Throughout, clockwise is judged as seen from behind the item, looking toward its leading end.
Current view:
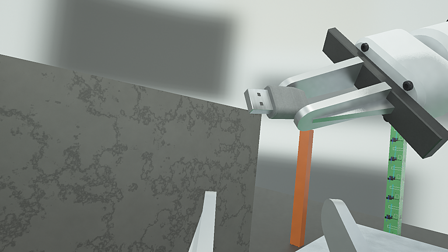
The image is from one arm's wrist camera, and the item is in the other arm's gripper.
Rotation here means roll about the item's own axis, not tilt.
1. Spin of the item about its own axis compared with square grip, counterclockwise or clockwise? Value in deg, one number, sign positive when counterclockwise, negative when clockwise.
17

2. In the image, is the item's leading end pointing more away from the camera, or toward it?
Toward
